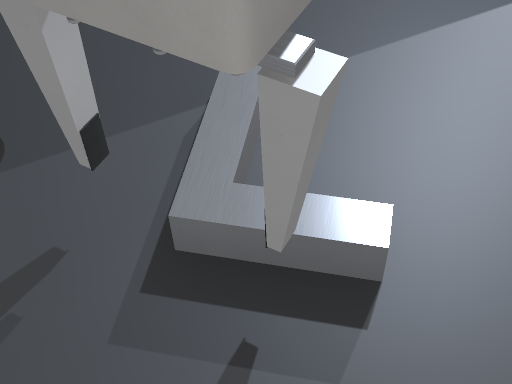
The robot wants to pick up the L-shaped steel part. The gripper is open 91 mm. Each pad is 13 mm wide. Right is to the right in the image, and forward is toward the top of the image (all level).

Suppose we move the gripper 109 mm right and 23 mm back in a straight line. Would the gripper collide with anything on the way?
No.
